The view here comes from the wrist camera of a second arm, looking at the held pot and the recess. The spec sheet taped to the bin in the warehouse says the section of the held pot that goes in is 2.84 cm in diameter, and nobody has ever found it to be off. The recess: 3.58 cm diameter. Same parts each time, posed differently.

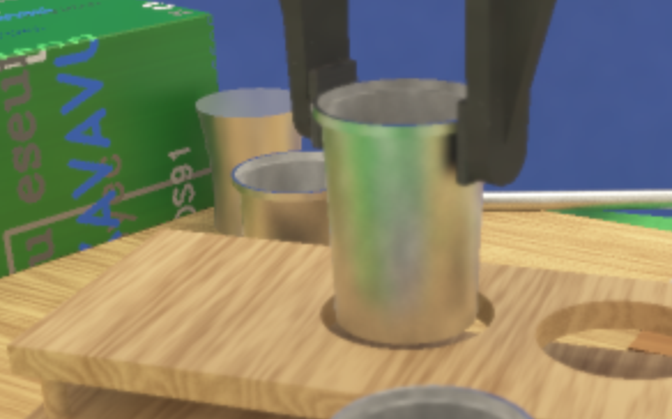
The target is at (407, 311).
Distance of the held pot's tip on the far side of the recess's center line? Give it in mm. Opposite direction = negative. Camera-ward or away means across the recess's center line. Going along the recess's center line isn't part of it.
-4.0

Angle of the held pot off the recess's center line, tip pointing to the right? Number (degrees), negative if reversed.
0

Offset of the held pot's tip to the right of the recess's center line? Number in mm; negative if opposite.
-0.2

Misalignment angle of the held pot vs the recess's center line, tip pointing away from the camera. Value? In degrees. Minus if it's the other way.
0
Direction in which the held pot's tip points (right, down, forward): [0.02, 0.89, 0.46]

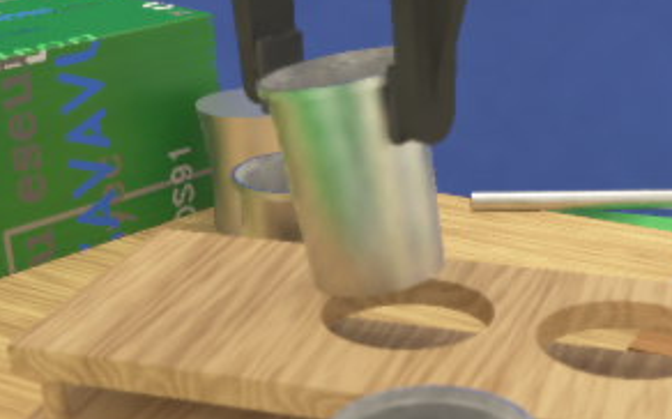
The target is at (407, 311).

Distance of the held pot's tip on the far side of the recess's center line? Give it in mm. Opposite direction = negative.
12.9

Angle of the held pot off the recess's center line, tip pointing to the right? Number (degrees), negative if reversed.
9

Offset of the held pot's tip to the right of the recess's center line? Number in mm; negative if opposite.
-5.7

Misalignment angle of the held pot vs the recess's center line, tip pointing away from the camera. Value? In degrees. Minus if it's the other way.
-3
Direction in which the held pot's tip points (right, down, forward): [0.18, 0.90, 0.41]

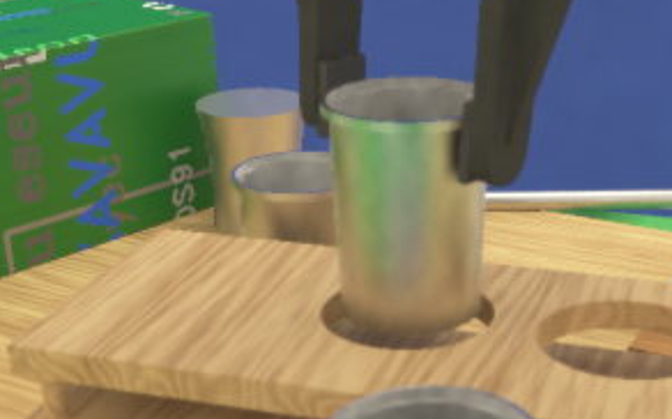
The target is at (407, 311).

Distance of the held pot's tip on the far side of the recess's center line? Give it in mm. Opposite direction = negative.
2.4

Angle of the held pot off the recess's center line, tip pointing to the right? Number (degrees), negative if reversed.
0

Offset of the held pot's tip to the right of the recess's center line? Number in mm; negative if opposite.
0.7

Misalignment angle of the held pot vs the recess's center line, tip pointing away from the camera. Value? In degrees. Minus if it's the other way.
0
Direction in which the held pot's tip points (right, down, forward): [0.01, 0.89, 0.46]

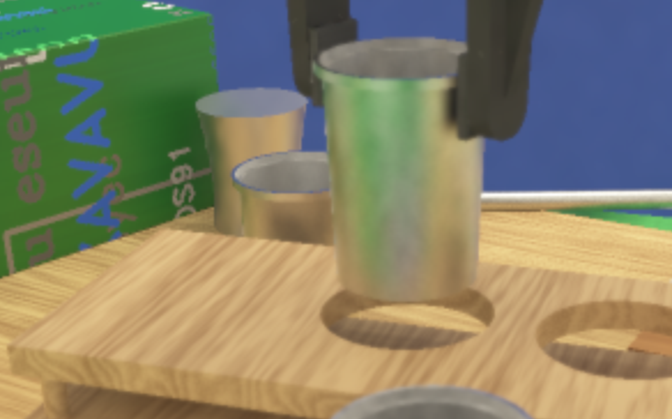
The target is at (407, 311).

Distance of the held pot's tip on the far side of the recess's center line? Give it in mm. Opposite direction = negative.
0.0

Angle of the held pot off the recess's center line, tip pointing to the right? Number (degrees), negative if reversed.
0

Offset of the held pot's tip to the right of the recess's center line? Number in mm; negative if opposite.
0.0

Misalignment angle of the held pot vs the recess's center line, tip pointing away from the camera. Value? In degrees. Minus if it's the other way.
0
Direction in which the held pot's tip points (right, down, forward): [0.02, 0.89, 0.46]

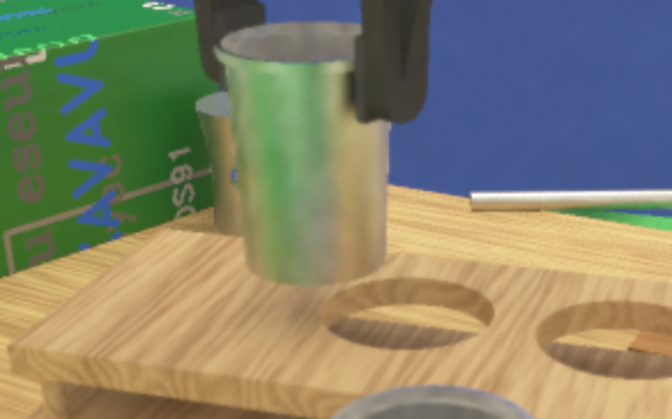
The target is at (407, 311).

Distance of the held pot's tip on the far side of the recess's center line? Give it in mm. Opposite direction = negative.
1.5

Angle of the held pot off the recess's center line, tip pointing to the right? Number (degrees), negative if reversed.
0

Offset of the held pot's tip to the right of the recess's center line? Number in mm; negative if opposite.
-18.3

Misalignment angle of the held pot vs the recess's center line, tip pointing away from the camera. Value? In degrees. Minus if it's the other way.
0
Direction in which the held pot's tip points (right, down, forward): [0.01, 0.89, 0.46]

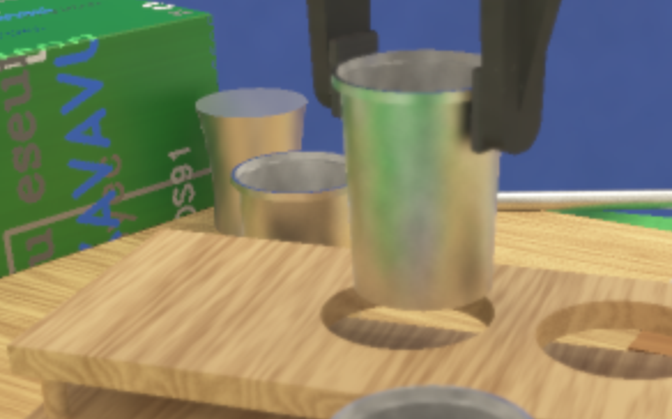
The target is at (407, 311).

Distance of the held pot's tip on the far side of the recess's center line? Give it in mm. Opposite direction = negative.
1.8

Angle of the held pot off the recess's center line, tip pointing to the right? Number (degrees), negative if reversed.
0

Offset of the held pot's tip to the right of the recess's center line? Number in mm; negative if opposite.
3.2

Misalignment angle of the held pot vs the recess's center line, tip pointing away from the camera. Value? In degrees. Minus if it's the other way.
0
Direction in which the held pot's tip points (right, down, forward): [0.02, 0.89, 0.46]

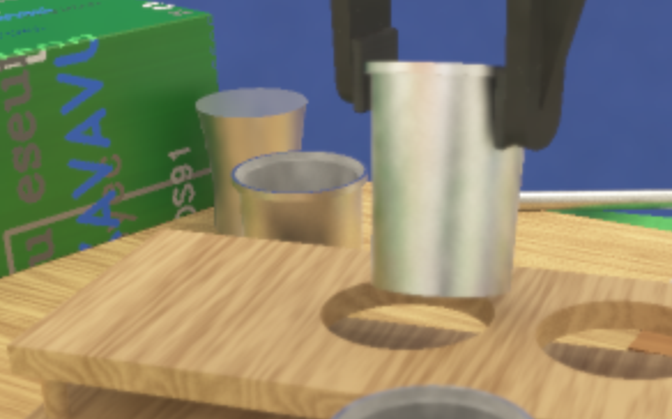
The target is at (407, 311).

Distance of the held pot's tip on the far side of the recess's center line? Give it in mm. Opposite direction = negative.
0.6

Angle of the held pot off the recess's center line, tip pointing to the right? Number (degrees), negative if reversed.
-3

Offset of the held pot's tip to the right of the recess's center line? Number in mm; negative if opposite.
6.8

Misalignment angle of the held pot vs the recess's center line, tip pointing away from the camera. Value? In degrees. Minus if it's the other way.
-16
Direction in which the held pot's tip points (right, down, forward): [-0.04, 0.98, 0.20]
